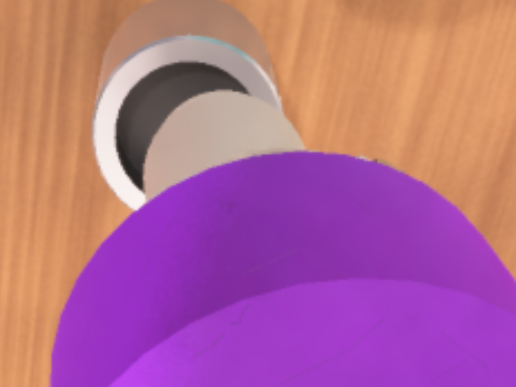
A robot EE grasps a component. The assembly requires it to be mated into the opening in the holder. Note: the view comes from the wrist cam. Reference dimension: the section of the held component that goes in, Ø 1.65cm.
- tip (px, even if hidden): [220, 159]
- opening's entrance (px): [188, 137]
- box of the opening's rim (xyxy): [115, 62, 261, 207]
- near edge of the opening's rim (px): [183, 61]
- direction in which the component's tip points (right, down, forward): [-0.07, -0.56, 0.83]
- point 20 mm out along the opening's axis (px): [190, 195]
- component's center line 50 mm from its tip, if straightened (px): [239, 362]
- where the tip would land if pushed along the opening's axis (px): [217, 129]

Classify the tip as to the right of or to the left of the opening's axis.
right

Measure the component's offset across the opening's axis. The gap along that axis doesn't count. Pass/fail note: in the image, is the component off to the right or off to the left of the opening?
Off to the right

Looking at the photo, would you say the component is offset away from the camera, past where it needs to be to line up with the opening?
No

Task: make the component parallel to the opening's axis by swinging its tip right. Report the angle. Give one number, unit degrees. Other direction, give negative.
+4
